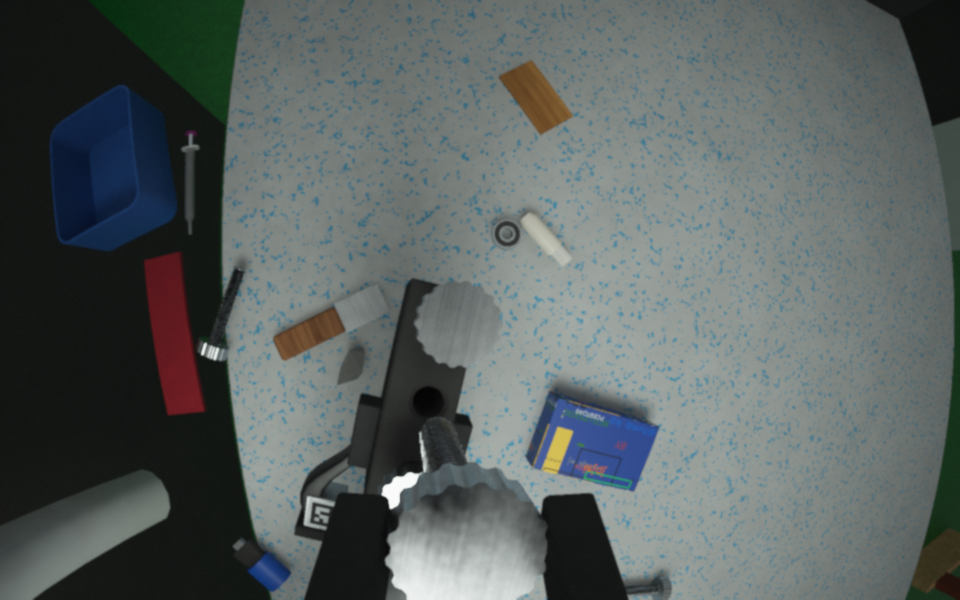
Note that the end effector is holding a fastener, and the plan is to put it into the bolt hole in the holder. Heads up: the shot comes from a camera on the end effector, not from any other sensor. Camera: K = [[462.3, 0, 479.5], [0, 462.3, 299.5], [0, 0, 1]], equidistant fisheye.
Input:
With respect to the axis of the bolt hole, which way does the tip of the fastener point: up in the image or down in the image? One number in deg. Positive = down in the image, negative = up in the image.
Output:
-0.8

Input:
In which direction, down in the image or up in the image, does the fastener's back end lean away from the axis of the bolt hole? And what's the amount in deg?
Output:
down, 0.8°

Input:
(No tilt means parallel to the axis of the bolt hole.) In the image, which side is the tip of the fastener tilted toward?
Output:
Right

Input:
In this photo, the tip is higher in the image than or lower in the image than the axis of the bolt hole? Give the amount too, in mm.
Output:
lower, 4.3 mm

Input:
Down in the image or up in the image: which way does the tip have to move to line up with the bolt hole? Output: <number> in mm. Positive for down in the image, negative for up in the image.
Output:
-4.3

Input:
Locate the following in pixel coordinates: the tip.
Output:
(437, 433)

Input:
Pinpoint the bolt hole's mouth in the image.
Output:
(428, 402)

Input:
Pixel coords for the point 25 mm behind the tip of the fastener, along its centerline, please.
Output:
(443, 457)

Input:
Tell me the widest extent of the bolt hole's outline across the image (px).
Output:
33 px

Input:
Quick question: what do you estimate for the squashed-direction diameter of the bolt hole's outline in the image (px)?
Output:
32 px

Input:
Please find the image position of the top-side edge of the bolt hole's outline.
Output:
(428, 386)

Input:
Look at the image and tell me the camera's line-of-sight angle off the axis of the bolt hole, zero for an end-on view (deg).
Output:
12.7°

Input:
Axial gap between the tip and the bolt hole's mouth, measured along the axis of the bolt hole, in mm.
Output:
Can't tell exactly from nearly end-on: roughly 18 to 38 mm. A look from the side would settle it.

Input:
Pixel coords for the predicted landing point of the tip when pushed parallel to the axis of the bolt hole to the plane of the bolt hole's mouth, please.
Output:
(428, 413)

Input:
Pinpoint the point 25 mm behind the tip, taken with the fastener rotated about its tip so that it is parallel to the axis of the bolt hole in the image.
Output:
(447, 456)
